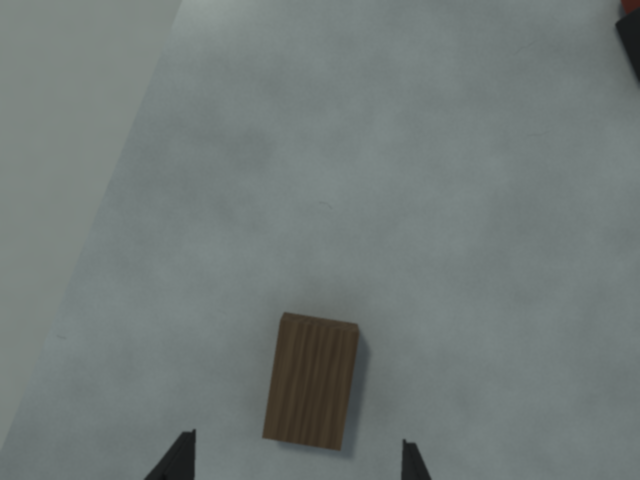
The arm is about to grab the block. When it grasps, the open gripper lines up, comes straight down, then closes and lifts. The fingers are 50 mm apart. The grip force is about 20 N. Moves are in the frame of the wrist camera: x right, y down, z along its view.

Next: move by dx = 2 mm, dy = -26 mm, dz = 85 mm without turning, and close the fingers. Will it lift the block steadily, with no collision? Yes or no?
Yes

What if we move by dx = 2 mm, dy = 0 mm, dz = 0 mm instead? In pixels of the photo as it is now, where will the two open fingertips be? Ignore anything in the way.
[203, 461] and [409, 471]
